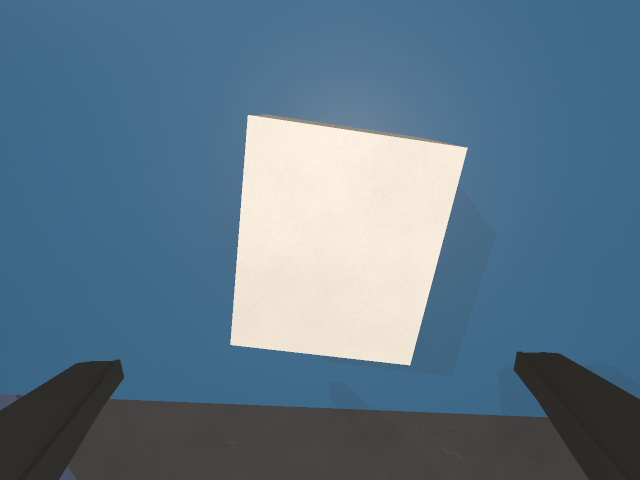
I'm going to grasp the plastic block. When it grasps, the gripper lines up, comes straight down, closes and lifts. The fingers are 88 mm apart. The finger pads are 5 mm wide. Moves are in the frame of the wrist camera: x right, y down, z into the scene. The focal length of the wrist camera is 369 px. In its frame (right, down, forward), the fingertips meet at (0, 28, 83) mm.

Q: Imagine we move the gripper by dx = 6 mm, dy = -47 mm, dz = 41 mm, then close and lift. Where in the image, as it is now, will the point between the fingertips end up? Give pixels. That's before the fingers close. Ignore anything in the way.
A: (337, 184)

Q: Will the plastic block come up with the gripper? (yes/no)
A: yes

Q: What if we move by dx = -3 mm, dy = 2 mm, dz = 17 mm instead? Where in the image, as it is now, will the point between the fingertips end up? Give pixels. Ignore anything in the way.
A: (309, 349)
